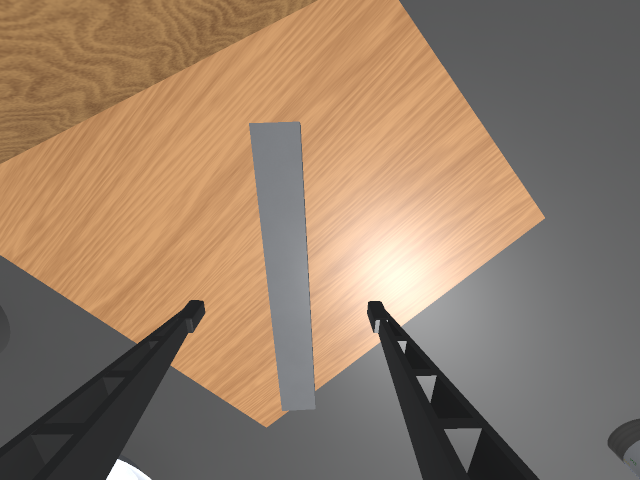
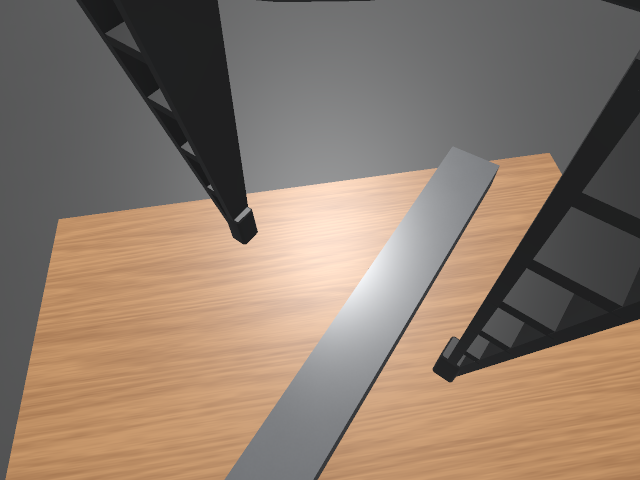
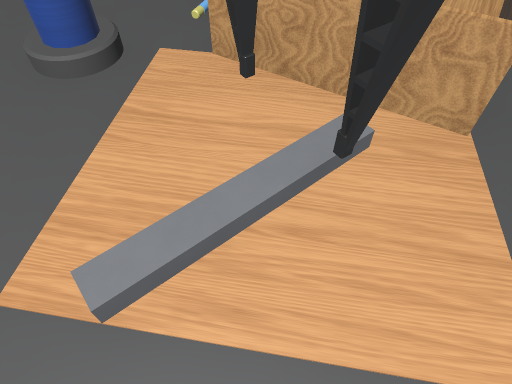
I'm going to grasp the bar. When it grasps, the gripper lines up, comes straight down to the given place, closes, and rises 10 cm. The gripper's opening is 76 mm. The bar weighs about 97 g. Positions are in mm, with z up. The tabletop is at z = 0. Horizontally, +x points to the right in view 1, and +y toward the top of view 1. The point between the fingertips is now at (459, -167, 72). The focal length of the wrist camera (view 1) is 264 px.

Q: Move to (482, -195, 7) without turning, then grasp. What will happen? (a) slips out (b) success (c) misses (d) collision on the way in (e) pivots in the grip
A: d
